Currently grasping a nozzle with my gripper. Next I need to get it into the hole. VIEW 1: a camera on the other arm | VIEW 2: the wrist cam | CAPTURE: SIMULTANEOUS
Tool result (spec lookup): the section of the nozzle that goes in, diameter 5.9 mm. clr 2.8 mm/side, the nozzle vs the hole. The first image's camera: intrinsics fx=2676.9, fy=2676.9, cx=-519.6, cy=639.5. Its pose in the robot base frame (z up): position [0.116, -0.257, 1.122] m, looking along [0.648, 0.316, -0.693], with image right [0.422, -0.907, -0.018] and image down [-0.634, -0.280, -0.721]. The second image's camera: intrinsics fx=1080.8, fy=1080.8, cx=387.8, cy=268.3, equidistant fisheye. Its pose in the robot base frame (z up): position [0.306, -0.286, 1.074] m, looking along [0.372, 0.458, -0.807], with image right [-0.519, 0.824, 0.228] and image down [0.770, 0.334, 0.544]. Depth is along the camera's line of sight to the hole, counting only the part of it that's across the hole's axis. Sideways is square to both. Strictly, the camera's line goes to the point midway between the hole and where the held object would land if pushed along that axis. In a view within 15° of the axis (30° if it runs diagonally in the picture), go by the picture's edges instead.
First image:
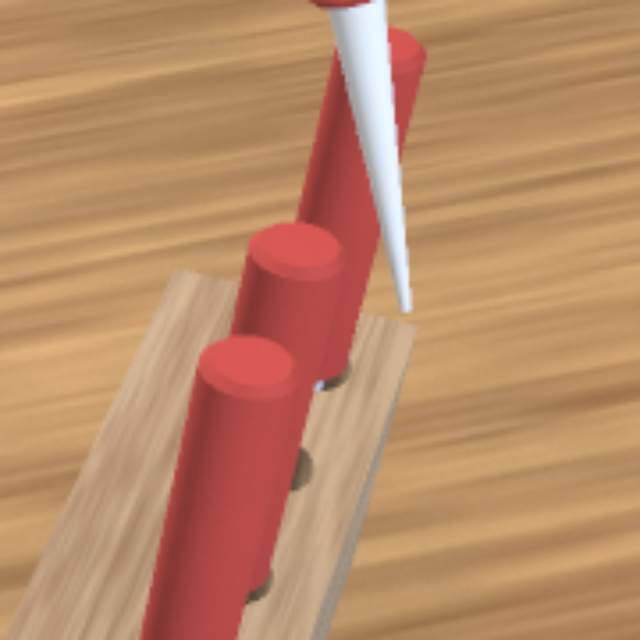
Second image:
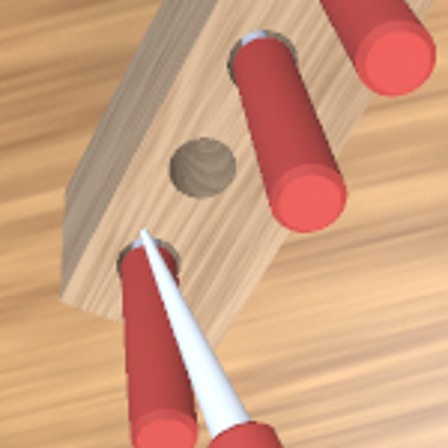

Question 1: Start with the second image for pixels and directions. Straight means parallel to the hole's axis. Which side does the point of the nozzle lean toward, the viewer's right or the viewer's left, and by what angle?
The viewer's left, 14°
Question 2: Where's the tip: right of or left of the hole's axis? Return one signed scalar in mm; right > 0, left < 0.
-10.3
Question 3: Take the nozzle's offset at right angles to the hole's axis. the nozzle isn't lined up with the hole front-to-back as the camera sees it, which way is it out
forward, toward the camera
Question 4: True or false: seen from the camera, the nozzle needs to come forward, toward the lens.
False
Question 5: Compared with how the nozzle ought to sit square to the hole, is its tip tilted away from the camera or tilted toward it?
Toward it
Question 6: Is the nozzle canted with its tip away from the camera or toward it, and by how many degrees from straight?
Tip toward the camera, 20°
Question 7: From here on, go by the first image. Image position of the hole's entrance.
(265, 462)
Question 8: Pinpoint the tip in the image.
(406, 310)
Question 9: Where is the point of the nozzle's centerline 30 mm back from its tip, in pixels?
(364, 56)
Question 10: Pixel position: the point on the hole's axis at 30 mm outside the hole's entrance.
(314, 256)
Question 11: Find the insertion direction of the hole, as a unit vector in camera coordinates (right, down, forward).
[0.02, 0.72, 0.69]
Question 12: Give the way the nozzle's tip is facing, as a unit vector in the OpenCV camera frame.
[0.29, 0.86, 0.42]
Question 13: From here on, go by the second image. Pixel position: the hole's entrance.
(202, 168)
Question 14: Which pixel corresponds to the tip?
(143, 231)
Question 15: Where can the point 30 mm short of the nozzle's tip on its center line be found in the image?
(217, 397)
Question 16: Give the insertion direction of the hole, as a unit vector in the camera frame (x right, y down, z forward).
[-0.23, -0.54, 0.81]
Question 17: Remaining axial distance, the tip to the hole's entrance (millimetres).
24.3 mm
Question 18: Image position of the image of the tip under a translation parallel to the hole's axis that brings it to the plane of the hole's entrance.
(138, 155)
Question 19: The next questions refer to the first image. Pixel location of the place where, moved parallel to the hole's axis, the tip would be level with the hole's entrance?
(360, 475)
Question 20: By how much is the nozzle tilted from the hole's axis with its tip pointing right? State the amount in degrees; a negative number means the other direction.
21
